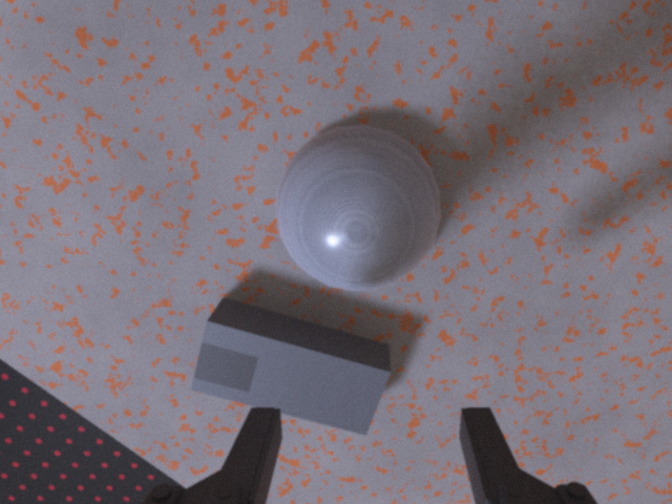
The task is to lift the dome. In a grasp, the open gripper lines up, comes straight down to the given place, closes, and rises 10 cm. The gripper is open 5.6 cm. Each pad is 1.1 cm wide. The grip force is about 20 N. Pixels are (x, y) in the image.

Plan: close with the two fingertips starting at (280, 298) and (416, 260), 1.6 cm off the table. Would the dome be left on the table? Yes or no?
Yes
